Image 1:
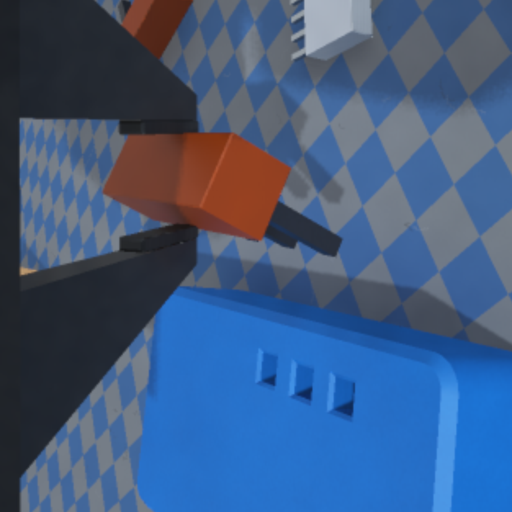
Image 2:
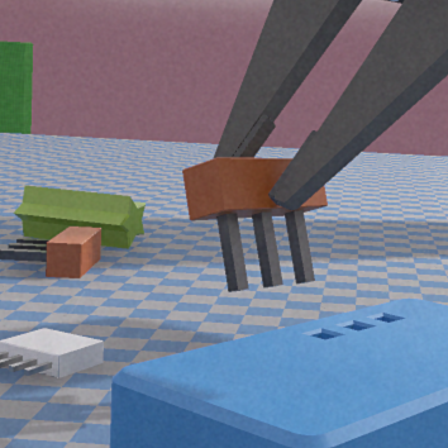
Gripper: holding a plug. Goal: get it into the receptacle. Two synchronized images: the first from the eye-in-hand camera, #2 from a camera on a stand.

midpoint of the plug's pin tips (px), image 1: (292, 239)
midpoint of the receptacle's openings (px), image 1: (301, 381)
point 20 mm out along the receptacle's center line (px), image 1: (209, 381)
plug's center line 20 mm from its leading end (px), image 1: (212, 194)
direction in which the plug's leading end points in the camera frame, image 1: [0.77, 0.46, 0.44]
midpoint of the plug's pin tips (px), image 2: (273, 286)
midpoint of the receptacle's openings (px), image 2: (355, 325)
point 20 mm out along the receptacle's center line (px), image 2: (360, 242)
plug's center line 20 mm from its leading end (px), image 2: (260, 208)
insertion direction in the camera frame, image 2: [-0.05, 0.99, 0.10]
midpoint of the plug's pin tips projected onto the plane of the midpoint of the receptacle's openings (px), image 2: (272, 304)
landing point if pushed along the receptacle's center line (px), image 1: (312, 241)
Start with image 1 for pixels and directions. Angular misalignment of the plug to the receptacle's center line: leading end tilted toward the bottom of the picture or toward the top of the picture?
down
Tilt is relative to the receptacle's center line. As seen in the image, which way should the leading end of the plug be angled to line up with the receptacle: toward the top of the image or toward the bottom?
top
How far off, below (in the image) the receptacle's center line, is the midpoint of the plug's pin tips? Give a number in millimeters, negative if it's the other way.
-26
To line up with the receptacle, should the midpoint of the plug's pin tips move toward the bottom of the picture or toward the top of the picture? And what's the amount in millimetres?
26 mm down
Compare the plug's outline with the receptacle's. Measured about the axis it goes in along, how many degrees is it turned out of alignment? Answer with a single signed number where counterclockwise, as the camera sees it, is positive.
-2 degrees
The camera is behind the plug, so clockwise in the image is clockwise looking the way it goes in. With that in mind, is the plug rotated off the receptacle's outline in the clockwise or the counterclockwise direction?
It's rotated off in the clockwise direction.
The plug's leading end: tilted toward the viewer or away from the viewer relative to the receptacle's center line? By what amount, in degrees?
5° away
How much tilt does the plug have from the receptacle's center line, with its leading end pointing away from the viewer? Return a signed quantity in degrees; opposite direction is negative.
5
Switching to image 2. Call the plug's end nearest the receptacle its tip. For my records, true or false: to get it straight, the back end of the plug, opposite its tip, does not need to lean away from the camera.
True
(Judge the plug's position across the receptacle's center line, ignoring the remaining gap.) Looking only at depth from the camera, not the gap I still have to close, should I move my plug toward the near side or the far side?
Toward the near side.
